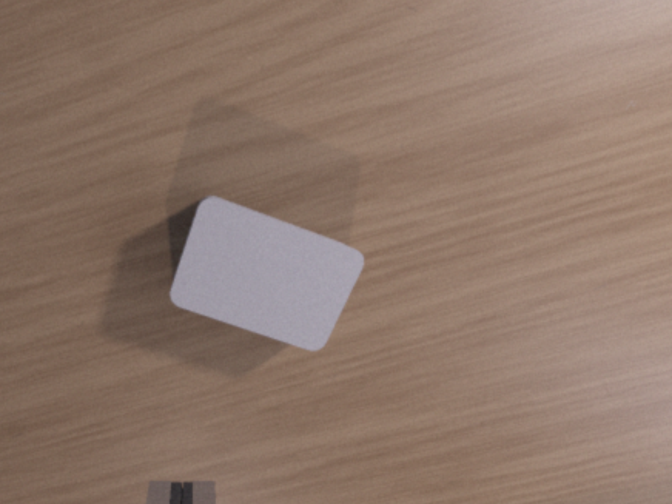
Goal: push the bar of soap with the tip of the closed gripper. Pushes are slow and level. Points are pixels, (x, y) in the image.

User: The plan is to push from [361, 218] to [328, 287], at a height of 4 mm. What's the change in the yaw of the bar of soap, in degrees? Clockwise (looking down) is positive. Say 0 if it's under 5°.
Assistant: 27
